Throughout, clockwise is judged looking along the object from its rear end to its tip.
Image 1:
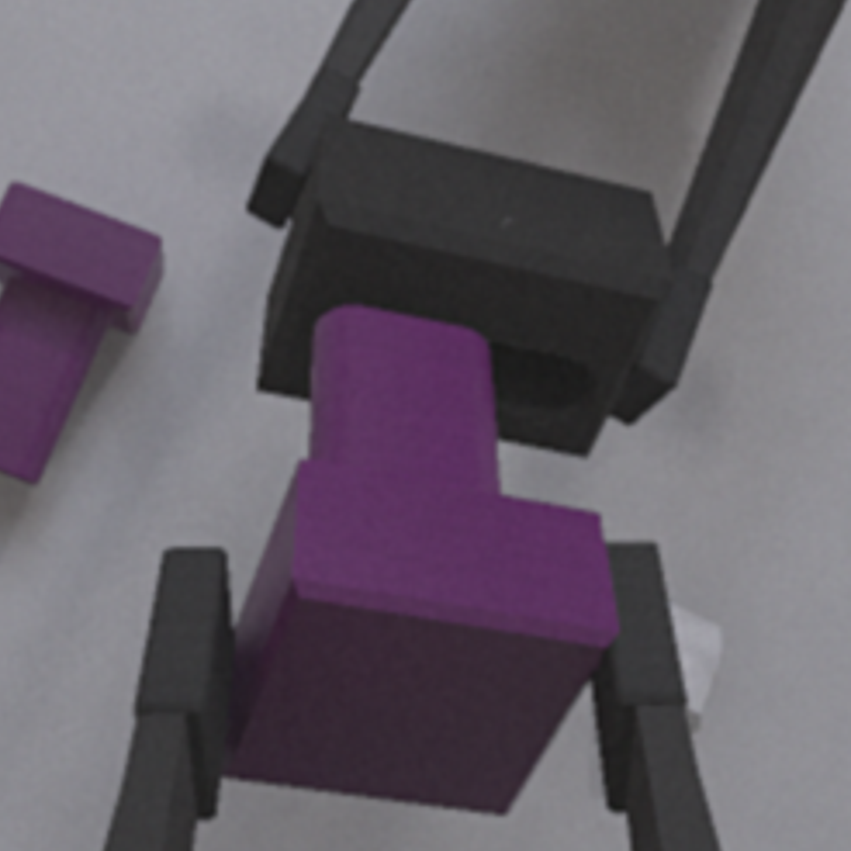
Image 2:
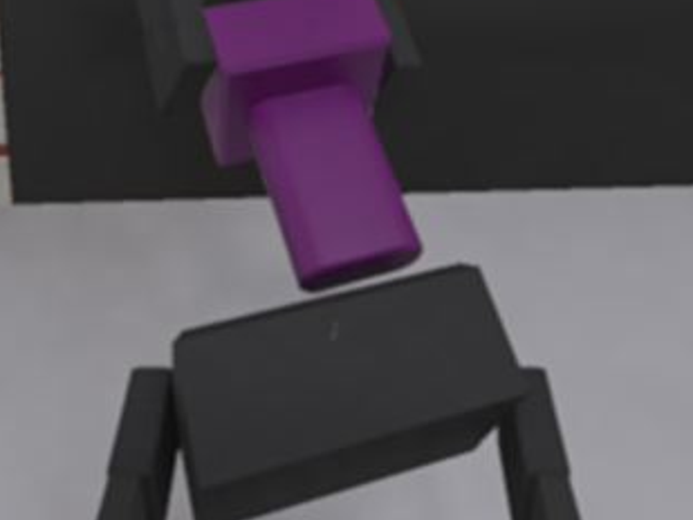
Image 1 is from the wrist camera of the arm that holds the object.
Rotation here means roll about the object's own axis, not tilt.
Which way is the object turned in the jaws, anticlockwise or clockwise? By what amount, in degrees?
clockwise, 17°

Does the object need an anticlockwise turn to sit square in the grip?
yes

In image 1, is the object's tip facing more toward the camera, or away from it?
away
